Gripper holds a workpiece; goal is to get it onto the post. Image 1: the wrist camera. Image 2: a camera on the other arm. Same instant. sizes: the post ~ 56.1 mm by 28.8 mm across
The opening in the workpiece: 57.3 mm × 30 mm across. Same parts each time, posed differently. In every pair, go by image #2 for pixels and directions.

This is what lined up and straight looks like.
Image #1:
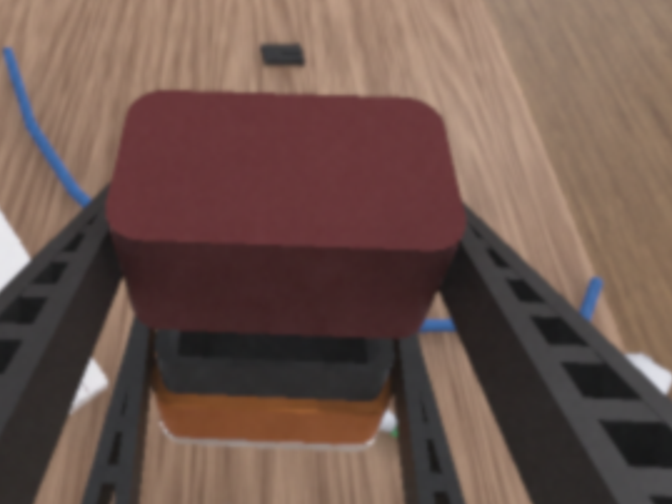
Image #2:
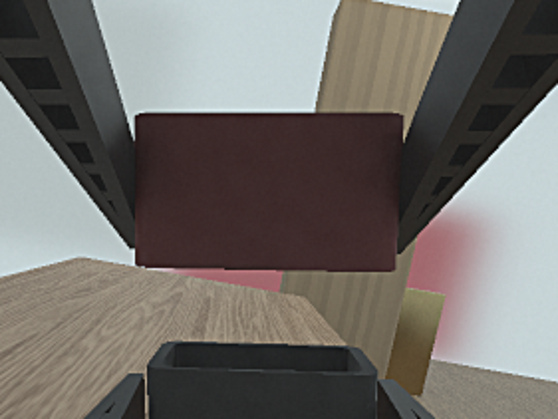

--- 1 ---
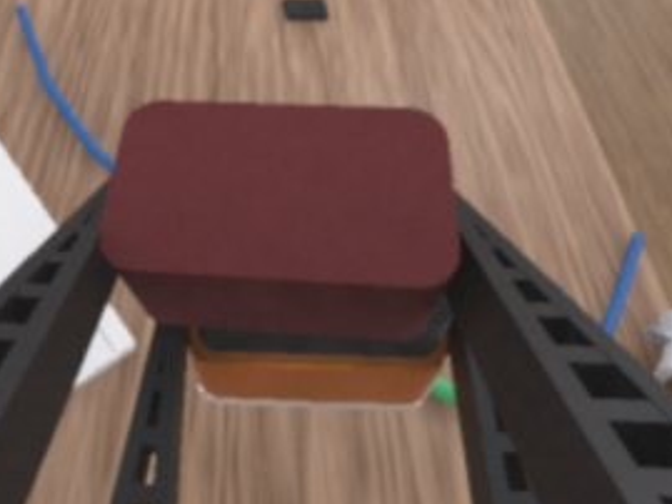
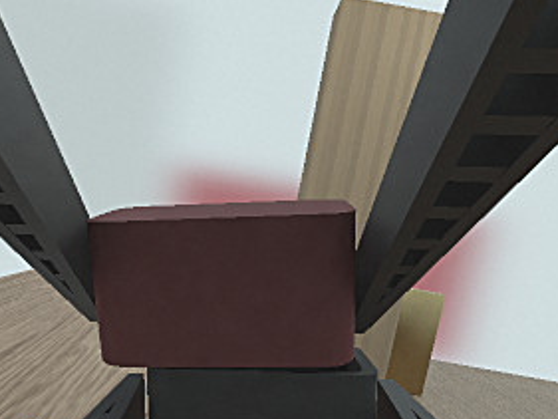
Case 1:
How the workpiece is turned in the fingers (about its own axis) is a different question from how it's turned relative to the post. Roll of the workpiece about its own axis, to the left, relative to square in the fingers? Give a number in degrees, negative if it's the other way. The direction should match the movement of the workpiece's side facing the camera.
3

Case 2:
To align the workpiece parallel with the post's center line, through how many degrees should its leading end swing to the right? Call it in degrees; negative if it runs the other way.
-3

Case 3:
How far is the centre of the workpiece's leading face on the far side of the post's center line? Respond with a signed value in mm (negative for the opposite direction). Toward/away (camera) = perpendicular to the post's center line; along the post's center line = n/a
-1

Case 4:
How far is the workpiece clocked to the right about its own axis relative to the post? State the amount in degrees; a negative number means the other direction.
-3
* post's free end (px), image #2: (260, 356)
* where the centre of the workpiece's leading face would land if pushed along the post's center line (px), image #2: (229, 355)
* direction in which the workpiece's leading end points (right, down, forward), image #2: [0.05, 0.97, 0.24]

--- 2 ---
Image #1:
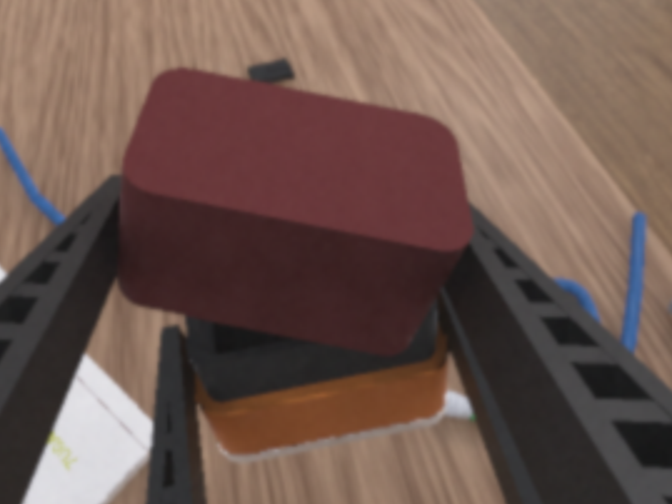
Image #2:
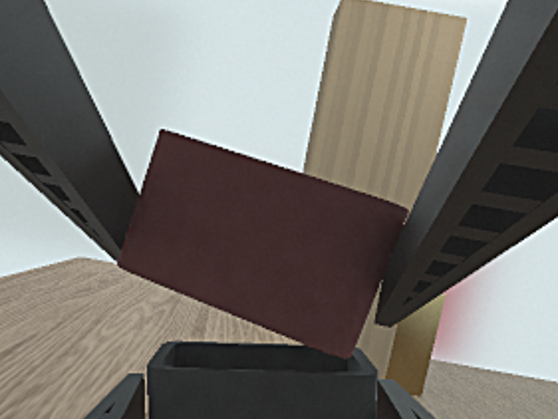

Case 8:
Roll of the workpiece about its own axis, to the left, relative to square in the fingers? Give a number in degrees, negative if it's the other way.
5

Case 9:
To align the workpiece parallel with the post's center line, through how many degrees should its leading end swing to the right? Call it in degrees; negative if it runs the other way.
19

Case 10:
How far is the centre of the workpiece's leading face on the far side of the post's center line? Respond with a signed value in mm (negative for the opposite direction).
-1

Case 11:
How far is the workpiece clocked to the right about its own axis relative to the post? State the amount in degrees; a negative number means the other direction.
-14
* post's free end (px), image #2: (260, 356)
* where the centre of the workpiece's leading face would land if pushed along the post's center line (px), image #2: (238, 356)
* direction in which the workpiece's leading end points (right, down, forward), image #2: [-0.33, 0.93, 0.14]

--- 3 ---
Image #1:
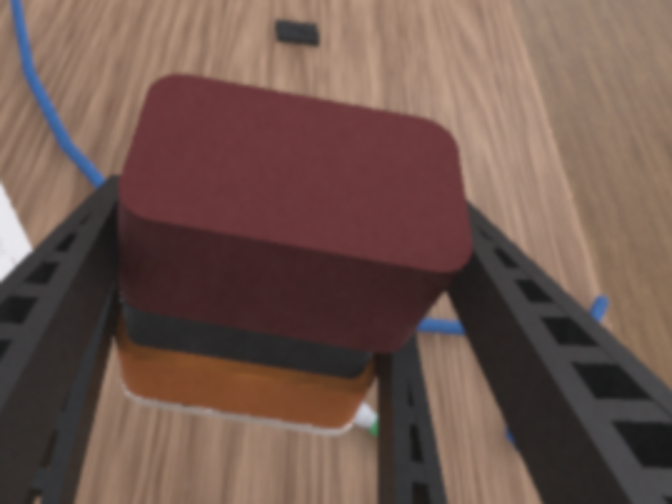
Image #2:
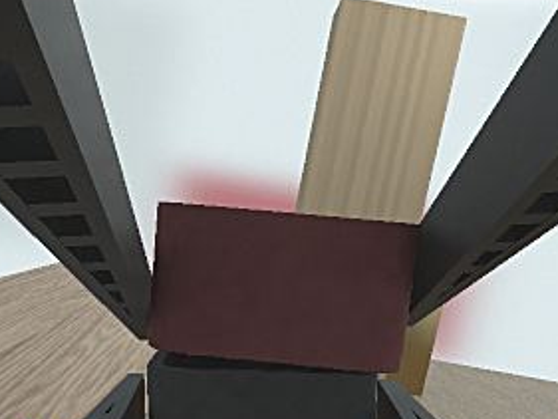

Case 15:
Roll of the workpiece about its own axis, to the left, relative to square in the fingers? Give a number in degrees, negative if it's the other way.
5

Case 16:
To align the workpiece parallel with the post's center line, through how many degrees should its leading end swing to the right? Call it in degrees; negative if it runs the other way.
4

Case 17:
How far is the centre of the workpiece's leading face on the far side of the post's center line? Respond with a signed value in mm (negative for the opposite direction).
0

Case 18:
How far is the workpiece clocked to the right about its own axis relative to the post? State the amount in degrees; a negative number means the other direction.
1
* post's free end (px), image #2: (260, 356)
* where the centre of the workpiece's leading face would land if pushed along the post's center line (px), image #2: (270, 356)
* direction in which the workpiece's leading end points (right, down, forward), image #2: [-0.09, 0.99, 0.13]

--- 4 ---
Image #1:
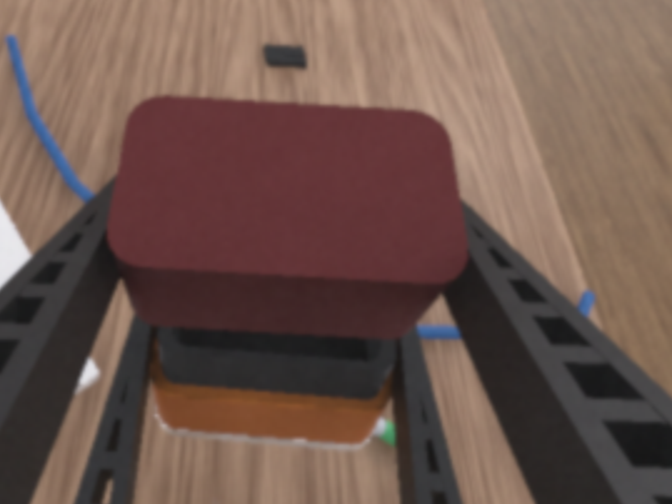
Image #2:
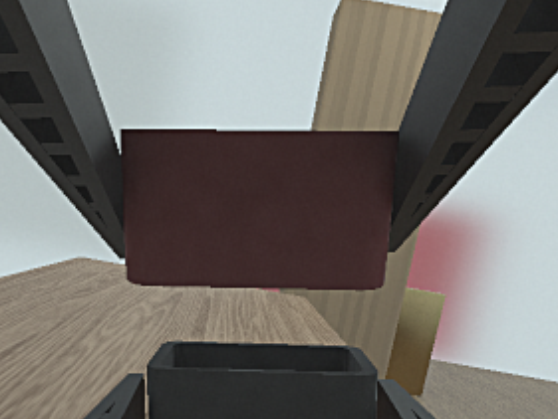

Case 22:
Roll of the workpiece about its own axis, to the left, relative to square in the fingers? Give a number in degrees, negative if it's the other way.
0

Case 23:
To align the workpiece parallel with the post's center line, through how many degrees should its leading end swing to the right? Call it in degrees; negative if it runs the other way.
0

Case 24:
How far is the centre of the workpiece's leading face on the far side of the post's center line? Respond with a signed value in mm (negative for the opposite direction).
0

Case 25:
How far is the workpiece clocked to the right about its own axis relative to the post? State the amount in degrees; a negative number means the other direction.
2
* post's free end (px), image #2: (260, 356)
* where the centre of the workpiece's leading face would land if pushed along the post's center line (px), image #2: (251, 355)
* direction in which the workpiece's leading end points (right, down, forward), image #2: [-0.01, 0.96, 0.28]
